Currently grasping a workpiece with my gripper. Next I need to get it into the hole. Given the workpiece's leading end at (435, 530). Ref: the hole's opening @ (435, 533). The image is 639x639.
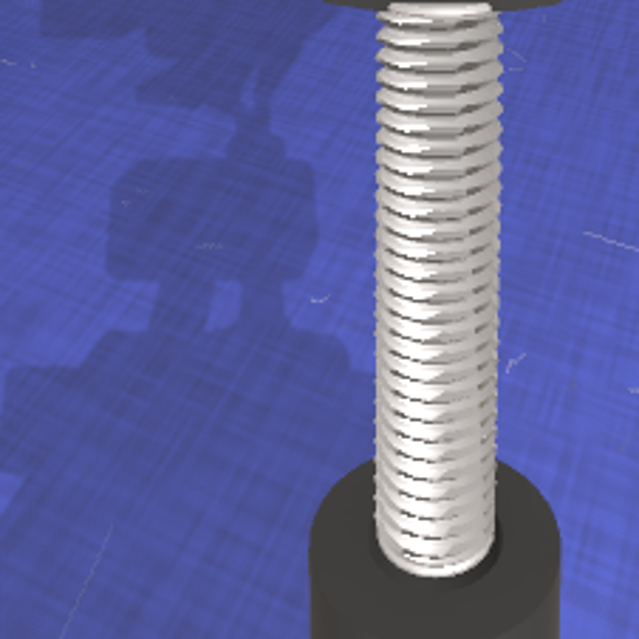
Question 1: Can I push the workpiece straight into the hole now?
Yes. It's lined up and straight, so slide it straight in.
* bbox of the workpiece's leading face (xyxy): [376, 486, 493, 580]
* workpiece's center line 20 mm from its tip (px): (438, 139)
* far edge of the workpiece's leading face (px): (435, 486)

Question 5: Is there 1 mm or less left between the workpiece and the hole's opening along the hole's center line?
yes
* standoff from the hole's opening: 0.2 mm
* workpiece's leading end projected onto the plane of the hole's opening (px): (435, 533)
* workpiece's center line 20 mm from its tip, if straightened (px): (438, 139)
